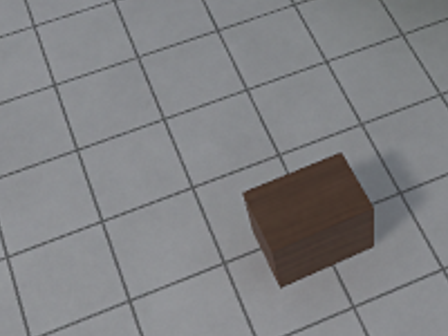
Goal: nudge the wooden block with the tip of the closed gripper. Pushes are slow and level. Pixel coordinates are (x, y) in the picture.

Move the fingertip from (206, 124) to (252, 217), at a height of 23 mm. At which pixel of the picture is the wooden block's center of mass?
(310, 220)

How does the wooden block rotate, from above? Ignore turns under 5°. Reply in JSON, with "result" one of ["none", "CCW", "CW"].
{"result": "CCW"}
